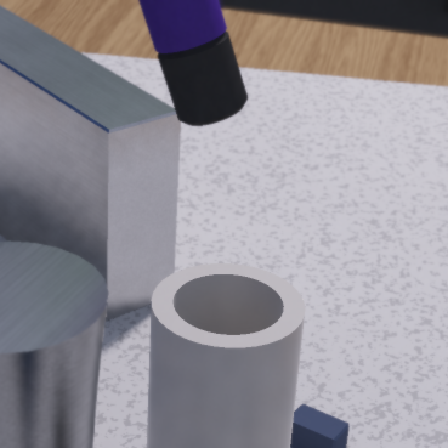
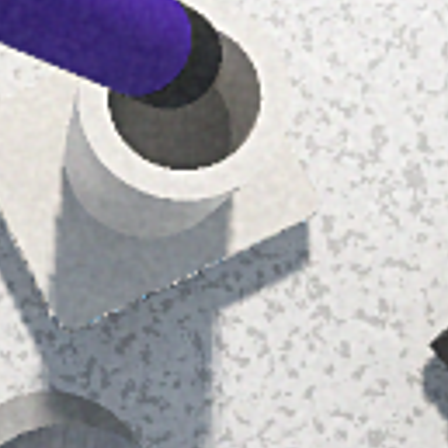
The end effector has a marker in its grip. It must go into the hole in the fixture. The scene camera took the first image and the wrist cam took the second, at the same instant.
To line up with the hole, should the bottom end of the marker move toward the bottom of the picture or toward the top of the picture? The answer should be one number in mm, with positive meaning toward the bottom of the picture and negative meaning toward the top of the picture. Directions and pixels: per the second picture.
-0.8
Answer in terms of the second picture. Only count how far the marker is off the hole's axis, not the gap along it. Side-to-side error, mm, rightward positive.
-4.0 mm
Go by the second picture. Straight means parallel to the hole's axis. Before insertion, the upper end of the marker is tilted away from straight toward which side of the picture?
Left
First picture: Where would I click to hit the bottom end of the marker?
[214, 113]
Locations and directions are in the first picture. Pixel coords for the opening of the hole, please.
[228, 303]
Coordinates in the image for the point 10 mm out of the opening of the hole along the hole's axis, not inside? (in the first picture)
[232, 251]
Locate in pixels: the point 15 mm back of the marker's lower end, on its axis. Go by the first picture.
[184, 19]
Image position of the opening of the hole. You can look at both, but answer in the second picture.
[183, 95]
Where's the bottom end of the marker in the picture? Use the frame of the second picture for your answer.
[172, 58]
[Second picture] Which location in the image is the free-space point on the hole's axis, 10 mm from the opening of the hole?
[191, 83]
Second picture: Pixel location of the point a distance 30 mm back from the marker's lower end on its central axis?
[76, 10]
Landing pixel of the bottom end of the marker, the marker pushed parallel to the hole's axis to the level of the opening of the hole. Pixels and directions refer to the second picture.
[150, 103]
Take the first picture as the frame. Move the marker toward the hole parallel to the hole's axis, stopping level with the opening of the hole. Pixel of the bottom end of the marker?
[203, 301]
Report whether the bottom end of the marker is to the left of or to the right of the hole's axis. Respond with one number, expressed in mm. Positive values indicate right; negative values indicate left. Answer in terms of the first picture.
-4.1
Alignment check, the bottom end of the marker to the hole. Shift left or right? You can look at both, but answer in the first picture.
right
